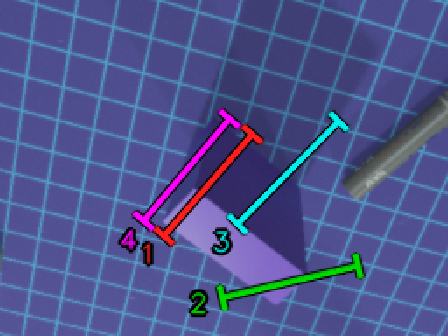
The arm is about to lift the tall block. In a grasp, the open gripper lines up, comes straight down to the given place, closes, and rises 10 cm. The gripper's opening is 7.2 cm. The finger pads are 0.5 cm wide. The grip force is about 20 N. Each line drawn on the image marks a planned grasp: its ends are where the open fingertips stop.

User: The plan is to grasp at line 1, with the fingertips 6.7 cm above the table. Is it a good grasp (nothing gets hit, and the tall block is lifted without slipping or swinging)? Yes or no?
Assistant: Yes
